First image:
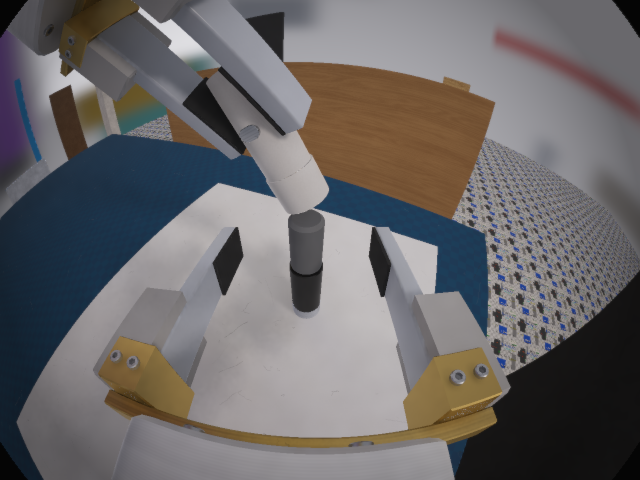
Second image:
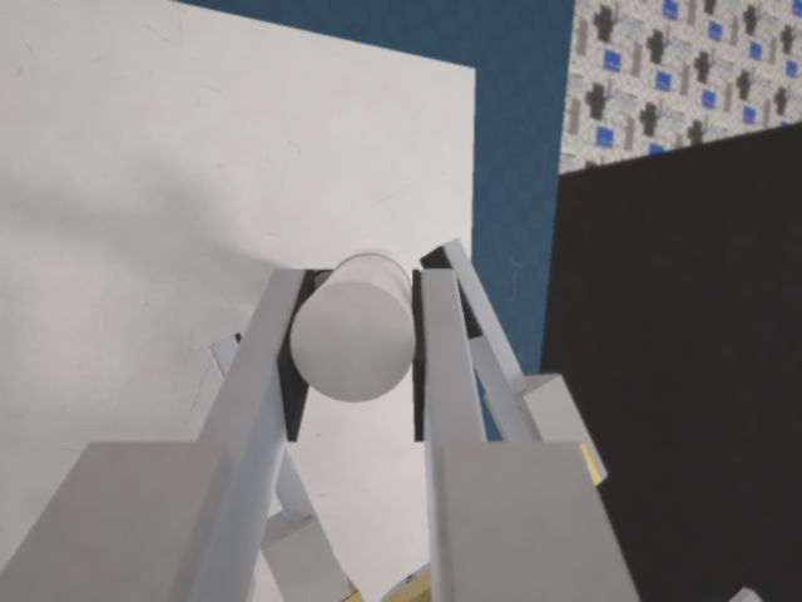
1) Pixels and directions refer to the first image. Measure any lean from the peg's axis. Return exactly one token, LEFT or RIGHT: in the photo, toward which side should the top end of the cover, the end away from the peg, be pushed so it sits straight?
RIGHT

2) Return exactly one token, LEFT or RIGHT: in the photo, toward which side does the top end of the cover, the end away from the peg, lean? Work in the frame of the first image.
LEFT

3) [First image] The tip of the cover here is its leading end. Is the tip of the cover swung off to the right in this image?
Yes.

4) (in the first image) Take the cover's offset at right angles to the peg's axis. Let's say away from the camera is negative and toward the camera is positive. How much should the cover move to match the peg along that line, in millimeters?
+5.2 mm

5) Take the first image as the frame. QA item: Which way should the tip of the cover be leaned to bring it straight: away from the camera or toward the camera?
The tip should be leaned 5.3° away from the camera.
